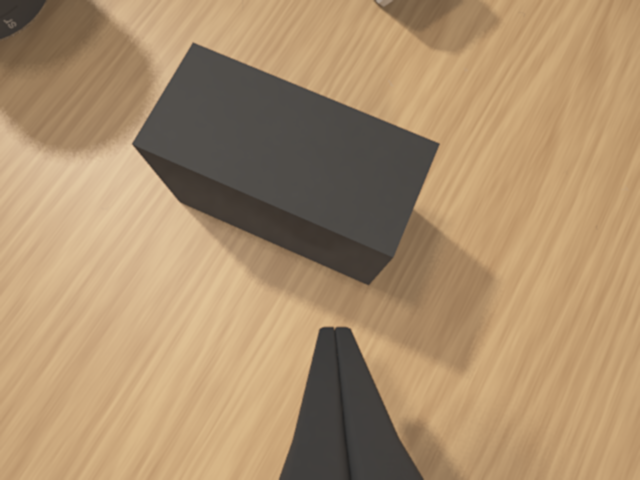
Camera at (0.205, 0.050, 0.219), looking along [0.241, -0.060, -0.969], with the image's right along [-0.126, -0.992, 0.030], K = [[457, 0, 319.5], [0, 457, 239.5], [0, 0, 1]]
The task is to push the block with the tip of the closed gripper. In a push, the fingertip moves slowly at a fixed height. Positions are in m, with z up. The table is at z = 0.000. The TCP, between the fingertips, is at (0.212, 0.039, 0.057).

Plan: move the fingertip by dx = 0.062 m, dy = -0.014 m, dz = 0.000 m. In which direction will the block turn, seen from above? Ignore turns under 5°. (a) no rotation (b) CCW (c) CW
b

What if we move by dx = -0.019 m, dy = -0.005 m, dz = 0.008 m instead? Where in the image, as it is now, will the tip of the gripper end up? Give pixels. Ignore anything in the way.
(359, 386)
